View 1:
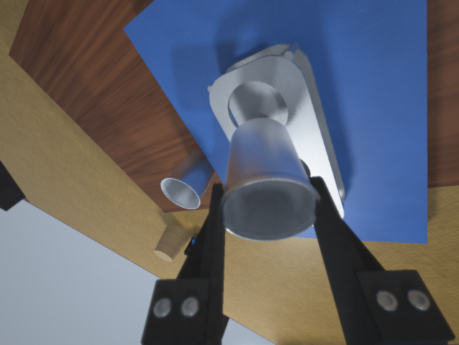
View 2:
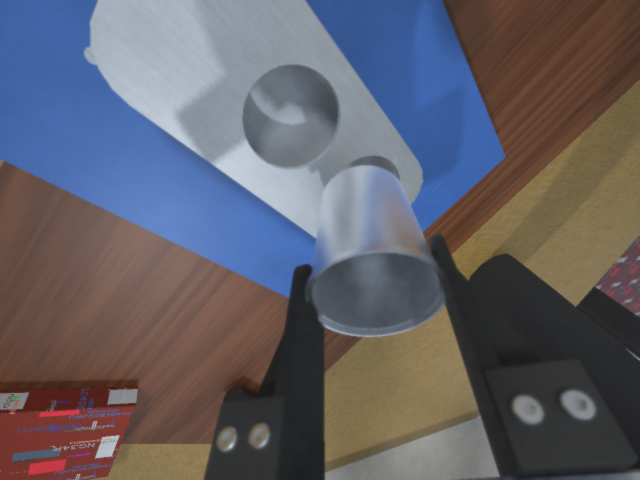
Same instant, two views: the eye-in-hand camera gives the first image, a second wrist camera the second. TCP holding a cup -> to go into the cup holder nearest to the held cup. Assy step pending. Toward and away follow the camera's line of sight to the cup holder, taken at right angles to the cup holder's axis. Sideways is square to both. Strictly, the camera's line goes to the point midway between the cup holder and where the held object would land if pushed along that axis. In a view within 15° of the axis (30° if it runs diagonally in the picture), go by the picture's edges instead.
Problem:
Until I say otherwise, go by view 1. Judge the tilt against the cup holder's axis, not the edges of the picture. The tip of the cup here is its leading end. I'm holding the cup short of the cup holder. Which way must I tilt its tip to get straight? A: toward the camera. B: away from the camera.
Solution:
A

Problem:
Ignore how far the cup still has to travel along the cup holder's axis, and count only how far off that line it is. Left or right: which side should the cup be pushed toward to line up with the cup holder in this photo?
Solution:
left

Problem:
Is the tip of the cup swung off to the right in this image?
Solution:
No.

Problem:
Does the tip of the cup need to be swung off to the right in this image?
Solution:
Yes.

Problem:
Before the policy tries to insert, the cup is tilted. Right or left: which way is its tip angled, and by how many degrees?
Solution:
Left, 19 degrees

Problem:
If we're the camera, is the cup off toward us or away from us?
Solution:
away from us

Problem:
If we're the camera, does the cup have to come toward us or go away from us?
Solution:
toward us

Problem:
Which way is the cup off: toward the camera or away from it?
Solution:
Away from the camera, 6.1 mm.
